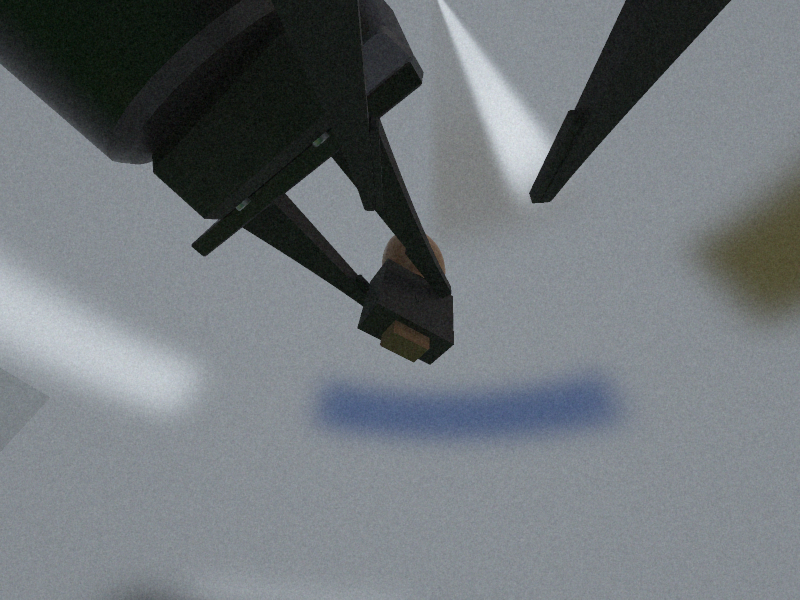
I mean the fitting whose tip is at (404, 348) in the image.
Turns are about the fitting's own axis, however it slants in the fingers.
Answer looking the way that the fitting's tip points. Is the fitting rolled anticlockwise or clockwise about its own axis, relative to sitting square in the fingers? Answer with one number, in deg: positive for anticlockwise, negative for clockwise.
-22
